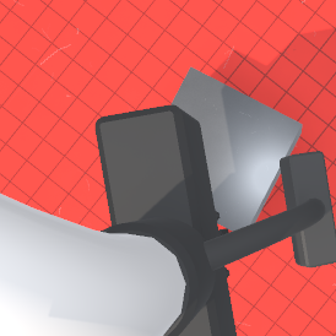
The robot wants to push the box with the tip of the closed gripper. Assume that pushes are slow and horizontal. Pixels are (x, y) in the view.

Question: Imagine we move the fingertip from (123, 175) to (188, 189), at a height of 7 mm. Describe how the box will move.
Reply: It slides, and turns counterclockwise by about 25° (seen from above).
